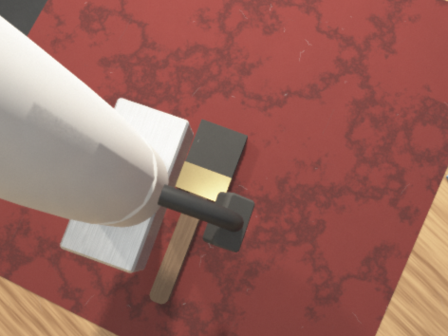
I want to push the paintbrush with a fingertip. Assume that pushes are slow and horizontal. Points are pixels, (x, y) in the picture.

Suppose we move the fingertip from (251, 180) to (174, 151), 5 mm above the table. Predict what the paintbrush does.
It slides, and turns counterclockwise by about 35° (seen from above).
